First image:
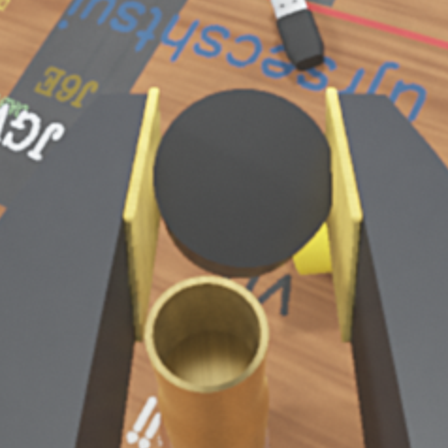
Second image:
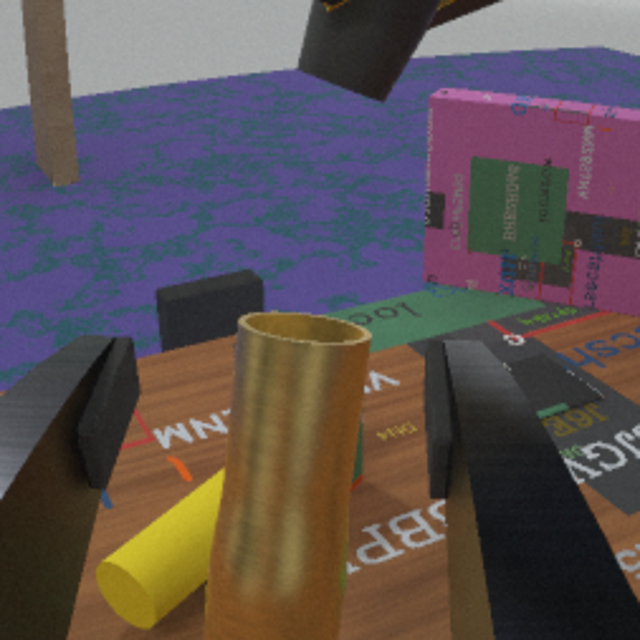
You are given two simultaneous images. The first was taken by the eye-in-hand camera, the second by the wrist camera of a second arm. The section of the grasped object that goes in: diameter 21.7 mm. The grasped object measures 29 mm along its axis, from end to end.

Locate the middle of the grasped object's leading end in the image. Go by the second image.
(340, 85)
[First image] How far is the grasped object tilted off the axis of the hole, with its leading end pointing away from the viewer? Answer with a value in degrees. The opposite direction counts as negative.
+15
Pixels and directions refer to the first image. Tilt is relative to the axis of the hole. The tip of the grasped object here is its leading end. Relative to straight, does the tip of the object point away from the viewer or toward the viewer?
away
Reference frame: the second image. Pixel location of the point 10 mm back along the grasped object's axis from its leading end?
(360, 35)
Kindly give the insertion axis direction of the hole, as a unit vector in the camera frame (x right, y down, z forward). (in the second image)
[-0.13, 0.97, 0.21]
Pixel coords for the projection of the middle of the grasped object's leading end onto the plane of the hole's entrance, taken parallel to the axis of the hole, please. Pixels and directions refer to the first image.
(235, 321)
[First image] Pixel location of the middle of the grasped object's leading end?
(233, 223)
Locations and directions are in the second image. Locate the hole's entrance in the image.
(305, 327)
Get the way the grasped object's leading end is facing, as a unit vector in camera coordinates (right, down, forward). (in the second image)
[-0.37, 0.89, 0.27]
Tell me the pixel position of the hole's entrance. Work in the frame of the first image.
(206, 333)
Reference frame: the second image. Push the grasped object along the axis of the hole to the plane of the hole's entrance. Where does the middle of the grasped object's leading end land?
(311, 320)
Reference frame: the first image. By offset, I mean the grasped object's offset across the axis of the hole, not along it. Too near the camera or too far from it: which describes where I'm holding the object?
Too far from it.
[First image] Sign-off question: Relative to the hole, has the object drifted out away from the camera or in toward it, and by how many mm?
Out away from the camera, 2.1 mm
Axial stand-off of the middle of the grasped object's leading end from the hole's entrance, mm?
44.7 mm
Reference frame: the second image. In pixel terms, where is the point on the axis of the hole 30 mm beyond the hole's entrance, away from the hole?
(325, 164)
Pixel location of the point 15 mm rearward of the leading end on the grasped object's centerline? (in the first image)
(239, 201)
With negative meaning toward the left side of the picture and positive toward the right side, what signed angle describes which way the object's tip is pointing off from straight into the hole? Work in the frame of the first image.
-2°
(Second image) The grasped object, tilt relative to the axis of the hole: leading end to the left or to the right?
left
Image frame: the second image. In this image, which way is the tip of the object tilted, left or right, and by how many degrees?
Left, 14 degrees
